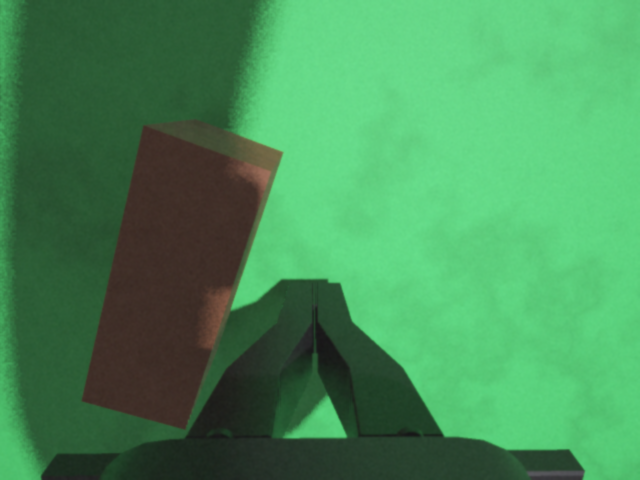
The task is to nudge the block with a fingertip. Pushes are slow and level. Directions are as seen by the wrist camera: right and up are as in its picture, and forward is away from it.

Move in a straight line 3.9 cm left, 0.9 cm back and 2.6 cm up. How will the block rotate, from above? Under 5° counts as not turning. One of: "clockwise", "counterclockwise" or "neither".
counterclockwise

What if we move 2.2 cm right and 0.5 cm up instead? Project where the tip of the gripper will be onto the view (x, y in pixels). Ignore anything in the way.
[370, 292]

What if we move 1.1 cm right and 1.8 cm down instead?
[342, 351]
